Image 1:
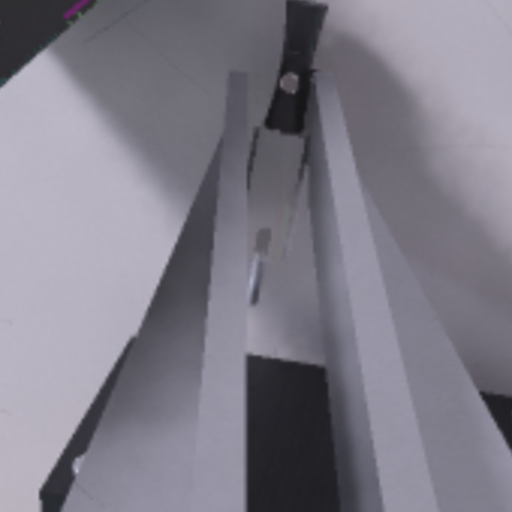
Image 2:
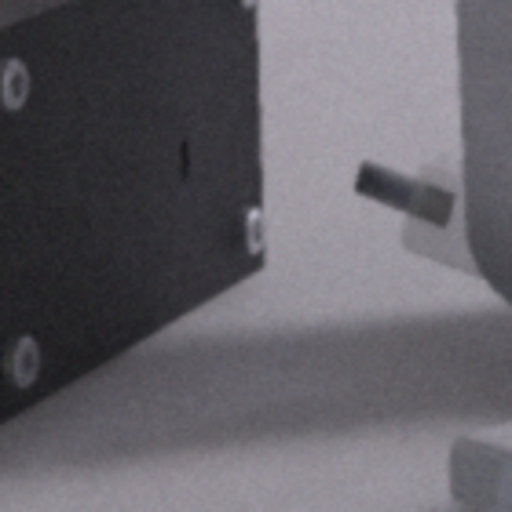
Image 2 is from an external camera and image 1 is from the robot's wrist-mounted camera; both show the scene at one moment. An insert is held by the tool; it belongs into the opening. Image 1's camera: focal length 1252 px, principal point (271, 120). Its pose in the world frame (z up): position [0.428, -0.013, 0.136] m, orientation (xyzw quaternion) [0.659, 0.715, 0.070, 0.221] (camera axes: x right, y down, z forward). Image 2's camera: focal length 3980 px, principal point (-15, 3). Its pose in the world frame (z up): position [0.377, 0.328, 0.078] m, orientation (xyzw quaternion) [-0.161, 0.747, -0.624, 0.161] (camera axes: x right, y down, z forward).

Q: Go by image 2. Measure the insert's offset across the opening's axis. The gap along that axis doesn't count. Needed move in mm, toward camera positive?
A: -2.1 mm
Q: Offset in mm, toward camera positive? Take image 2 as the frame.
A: 2.1 mm
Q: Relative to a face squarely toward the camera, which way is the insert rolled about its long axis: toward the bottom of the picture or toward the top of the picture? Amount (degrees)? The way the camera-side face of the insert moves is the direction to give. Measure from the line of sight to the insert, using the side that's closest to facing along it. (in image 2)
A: Hard to tell from this view: somewhere between 17 degrees up and 27 degrees down. A closer look or another angle would help.
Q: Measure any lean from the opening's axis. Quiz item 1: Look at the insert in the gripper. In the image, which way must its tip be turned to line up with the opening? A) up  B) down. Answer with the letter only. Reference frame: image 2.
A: B
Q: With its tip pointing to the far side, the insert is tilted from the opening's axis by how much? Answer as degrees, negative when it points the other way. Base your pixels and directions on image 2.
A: +2
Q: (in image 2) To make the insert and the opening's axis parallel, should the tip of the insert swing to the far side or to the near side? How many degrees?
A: near side, 2 degrees
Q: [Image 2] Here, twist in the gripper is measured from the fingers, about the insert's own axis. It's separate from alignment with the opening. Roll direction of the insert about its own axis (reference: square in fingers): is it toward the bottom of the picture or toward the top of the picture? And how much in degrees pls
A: Unclear from this view: probably between 19 degrees up and 9 degrees down. I'd look again from closer, or from another side.
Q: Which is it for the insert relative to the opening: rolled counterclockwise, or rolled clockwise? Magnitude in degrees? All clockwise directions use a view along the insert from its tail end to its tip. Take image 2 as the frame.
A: Hard to tell from this view: somewhere between 2 degrees clockwise and 27 degrees counterclockwise. A closer look or another angle would help.
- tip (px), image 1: (251, 301)
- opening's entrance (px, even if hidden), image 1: (233, 419)
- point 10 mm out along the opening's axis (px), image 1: (234, 362)
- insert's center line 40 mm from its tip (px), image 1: (305, 19)
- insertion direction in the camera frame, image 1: [-0.03, 0.91, 0.41]
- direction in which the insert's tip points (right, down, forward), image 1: [-0.18, 0.97, 0.16]
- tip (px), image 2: (360, 176)
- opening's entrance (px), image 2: (184, 160)
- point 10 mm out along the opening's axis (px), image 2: (272, 166)
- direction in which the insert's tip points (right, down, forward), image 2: [-0.83, -0.32, 0.46]
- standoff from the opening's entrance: 20.5 mm
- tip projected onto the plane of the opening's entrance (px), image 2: (176, 164)
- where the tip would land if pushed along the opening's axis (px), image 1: (247, 421)
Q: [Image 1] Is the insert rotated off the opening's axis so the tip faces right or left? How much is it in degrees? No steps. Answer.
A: left, 9 degrees
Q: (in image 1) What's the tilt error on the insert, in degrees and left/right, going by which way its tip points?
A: 9° left
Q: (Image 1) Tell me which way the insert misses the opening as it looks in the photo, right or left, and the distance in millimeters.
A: Right, 2.1 millimeters
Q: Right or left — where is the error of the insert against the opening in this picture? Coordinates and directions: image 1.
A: Right
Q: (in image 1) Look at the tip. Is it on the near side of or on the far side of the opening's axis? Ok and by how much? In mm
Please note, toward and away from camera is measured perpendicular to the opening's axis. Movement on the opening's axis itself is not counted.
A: near side, 0.5 mm
